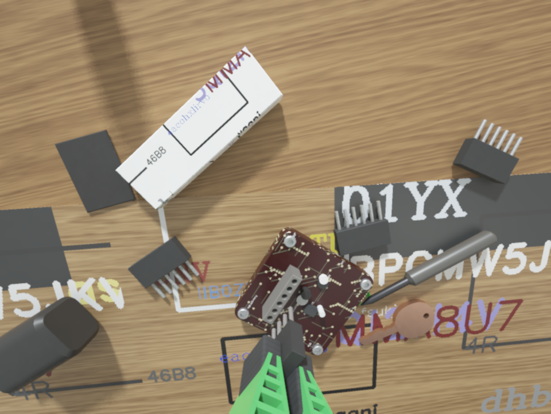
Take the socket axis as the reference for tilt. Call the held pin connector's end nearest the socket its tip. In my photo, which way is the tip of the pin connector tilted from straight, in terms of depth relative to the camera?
Toward the camera
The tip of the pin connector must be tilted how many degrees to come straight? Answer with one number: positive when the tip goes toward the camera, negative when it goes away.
-4.7°
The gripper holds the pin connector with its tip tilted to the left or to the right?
The tip is tilted to the right.
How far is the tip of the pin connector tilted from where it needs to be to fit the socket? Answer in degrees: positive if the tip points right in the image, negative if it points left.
+3.9°
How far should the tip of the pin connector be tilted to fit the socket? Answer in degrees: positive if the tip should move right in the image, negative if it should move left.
-3.9°
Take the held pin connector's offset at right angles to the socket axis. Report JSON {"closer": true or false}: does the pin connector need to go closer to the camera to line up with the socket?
{"closer": true}
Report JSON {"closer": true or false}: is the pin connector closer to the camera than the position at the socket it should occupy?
{"closer": false}
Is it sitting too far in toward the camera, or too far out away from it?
Too far out away from it
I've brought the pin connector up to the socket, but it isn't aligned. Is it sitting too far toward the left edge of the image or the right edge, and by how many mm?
The left edge, 4.2 mm
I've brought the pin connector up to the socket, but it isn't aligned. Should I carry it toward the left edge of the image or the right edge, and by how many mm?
The right edge, 4.2 mm
